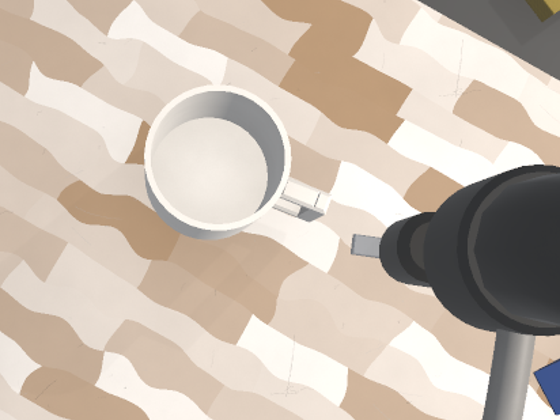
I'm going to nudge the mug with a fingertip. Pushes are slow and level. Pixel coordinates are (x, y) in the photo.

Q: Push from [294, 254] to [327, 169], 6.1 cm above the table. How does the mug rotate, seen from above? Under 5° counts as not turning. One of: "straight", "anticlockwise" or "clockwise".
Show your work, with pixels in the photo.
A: In the photo, it goes mostly up.
The center of mass is at [221, 172]. Projected to the push's height, it's at [223, 168].
The push's line passes right of the center of mass.
Pushing up, right of the center of mass, turns it counterclockwise.
Answer: anticlockwise
